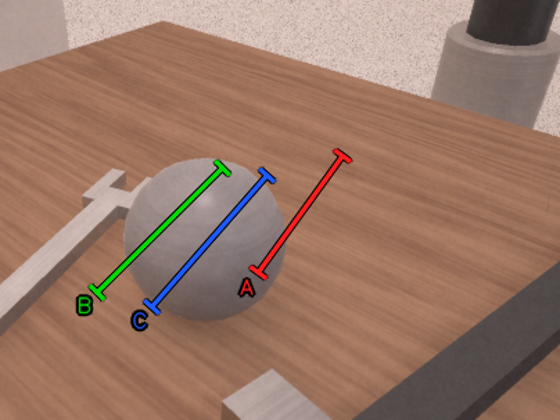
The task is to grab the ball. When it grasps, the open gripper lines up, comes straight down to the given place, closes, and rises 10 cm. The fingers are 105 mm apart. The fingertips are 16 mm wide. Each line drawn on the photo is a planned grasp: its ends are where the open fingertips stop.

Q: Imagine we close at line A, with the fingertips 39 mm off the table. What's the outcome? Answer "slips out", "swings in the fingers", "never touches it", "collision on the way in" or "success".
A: collision on the way in
